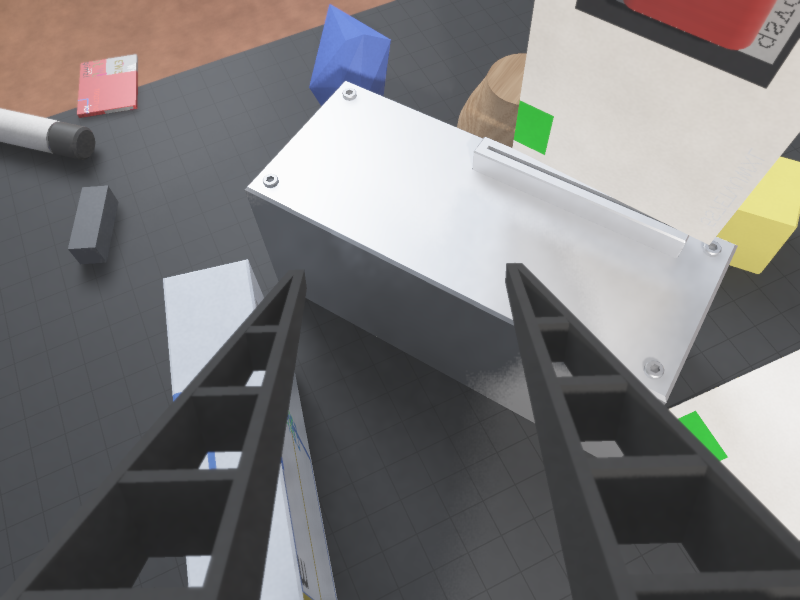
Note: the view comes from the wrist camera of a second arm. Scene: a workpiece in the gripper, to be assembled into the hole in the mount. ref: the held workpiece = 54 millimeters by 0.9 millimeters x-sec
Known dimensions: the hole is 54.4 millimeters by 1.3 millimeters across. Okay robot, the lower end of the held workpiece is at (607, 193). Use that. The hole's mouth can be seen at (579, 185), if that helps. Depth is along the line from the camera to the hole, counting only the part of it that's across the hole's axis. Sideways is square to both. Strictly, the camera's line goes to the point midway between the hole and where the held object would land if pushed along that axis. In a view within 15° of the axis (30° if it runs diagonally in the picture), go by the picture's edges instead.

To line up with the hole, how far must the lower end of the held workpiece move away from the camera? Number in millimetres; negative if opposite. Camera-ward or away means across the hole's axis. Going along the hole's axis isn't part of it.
3.8
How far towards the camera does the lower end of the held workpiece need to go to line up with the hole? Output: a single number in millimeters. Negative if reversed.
-3.8
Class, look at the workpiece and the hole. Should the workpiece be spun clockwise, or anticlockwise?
anticlockwise
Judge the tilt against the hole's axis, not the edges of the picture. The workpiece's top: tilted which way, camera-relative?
Toward the camera.
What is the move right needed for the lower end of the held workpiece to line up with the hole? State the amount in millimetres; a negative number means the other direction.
-7.2
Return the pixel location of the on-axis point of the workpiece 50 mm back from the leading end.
(667, 50)
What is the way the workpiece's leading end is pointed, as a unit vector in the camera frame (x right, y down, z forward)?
[0.07, 0.37, 0.92]
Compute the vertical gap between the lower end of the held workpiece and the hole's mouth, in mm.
4.2 mm
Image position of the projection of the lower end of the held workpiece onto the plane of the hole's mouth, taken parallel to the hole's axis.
(603, 204)
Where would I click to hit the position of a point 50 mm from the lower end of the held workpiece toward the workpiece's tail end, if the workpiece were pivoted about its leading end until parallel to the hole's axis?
(668, 22)
